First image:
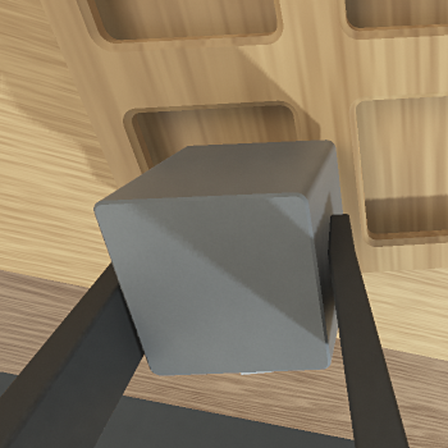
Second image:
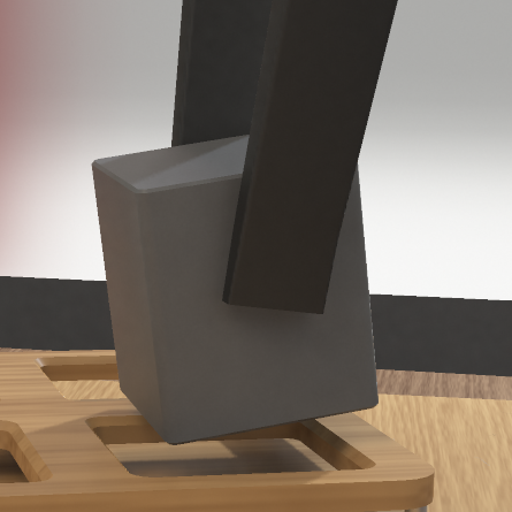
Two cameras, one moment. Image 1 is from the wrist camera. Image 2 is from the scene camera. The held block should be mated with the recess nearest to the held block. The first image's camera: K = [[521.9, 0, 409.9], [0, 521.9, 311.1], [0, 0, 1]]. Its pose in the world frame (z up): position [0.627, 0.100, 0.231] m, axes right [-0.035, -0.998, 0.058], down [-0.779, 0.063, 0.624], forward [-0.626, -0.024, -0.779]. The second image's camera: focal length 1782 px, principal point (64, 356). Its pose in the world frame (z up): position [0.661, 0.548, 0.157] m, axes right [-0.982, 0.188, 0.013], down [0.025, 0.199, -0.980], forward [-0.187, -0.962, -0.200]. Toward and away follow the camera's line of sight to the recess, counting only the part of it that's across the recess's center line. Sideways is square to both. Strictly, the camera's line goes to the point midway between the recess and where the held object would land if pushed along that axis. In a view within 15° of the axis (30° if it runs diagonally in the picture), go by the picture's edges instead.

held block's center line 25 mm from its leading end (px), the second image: (233, 298)

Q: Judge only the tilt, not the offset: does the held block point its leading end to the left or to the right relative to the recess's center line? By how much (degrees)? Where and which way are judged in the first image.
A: 6° right

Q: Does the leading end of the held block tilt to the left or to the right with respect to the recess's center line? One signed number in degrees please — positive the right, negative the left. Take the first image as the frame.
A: 6
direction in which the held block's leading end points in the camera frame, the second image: [0.13, 0.96, 0.27]
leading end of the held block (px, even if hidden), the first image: (271, 216)
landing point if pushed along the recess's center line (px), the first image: (274, 207)
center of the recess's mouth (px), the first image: (229, 186)

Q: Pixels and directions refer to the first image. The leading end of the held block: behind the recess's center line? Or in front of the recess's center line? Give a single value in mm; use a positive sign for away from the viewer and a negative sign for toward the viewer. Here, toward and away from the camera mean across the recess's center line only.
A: 0.4
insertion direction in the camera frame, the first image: [-0.06, -0.62, 0.78]
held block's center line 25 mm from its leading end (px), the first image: (254, 243)
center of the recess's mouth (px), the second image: (223, 441)
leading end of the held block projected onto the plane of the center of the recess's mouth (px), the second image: (243, 425)

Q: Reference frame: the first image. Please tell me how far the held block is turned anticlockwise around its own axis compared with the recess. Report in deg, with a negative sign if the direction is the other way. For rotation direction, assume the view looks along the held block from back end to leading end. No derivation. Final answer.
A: 0

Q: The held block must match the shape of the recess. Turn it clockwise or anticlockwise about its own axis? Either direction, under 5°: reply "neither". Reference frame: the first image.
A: neither
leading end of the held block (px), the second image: (244, 398)
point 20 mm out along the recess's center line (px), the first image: (216, 213)

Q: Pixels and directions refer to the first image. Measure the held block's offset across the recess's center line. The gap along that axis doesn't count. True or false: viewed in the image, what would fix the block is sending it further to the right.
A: False

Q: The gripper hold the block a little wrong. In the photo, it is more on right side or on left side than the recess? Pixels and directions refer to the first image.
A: Right side
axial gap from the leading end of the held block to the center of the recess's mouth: 6.9 mm

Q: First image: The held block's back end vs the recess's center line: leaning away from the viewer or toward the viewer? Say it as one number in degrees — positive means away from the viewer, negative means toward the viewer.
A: -6

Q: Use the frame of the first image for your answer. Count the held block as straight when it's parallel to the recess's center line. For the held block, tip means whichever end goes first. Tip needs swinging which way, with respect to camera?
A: Toward the camera.
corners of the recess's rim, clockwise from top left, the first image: (125, 115), (290, 106), (315, 246), (177, 254)
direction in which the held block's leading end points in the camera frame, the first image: [-0.01, -0.50, 0.87]
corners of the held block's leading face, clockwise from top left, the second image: (121, 390), (309, 355), (378, 407), (170, 446)

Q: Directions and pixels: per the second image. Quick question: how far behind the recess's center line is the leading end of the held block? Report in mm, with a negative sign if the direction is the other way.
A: 16.2
